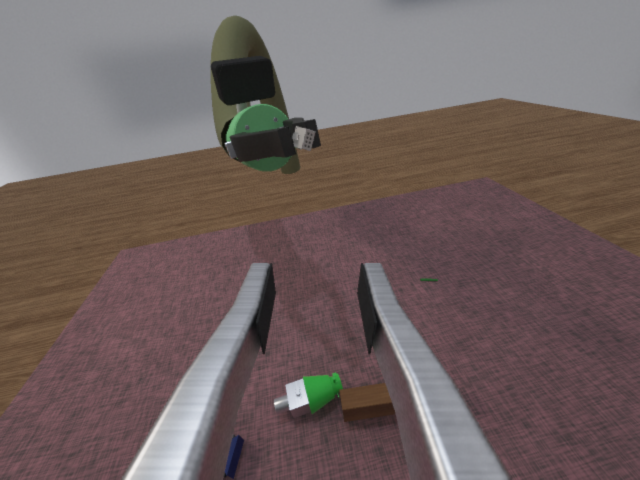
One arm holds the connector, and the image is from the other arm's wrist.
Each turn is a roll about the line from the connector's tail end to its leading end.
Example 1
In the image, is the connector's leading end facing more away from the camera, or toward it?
toward
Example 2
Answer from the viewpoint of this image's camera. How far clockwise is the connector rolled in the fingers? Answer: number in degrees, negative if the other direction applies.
29
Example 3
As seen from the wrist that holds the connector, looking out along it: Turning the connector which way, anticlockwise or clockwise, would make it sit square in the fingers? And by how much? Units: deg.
29° clockwise
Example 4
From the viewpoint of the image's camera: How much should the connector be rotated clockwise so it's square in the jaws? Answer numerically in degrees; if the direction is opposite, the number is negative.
-29
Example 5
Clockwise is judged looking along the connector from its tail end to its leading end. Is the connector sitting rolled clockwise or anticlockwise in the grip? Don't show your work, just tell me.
anticlockwise
